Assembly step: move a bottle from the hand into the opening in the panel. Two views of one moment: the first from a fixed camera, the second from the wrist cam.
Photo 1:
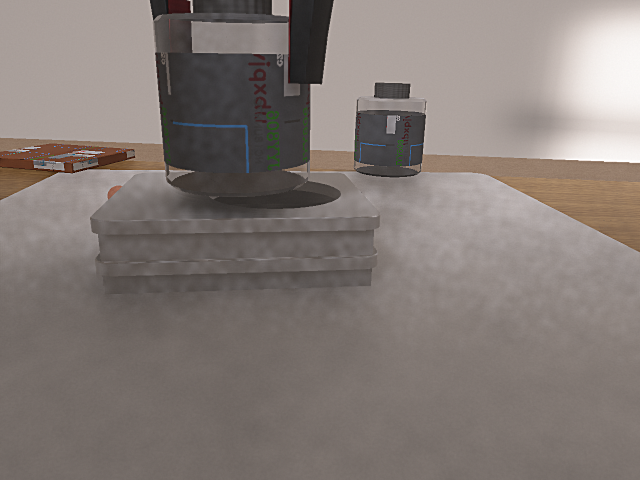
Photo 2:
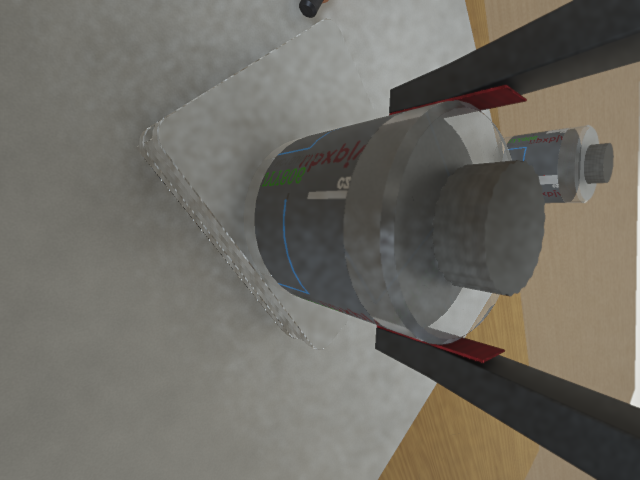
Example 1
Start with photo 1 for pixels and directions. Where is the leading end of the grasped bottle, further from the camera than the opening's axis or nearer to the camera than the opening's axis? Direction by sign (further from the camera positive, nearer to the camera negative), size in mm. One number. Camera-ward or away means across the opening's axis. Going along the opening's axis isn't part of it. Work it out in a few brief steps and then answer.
Photo 1: leading end at (239, 180), opening at (275, 192)
Photo 2: leading end at (312, 218), opening at (339, 222)
Let g be the gap along the axis, d the offset away from photo 1's camera, and s the offset to the right in photo 1
s ≈ -16.2 mm
In photo 1 it looks 5.0 mm out along the axis: 0.97 g + 0.22 d + 0.01 s = 5.0
In photo 2 it looks -1.1 mm across the axis (down is positive): -0.64 d + 0.77 s = -1.1
Solving: g = 9.4 mm, d = -17.8 mm
=> -17.8
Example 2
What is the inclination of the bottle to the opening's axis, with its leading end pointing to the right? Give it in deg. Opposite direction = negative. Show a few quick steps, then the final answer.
Leading end at (239, 180)
50 mm back along its center line: (234, 59)
If it were straight, that would be at (236, 59)
The difference has a component of 1.4 px to the left
At about 2.49 px/mm, that's 1.4 / 2.49 = 0.6 mm
Its tail end leans asin(0.6 / 50) = 1° that way, so its leading end points to the right
=> 1
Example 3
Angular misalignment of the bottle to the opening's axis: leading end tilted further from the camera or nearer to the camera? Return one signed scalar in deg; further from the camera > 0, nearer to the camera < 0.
1
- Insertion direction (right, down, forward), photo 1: [-0.02, 0.95, 0.31]
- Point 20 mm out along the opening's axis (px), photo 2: (372, 224)
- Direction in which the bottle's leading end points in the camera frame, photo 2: [-0.62, -0.09, 0.78]
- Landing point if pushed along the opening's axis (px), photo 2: (298, 218)
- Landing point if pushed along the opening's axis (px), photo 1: (240, 201)
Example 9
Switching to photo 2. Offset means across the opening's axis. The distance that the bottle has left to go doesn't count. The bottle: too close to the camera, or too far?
Too close
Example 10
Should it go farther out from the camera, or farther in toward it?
Farther out from the camera, 23.9 mm.
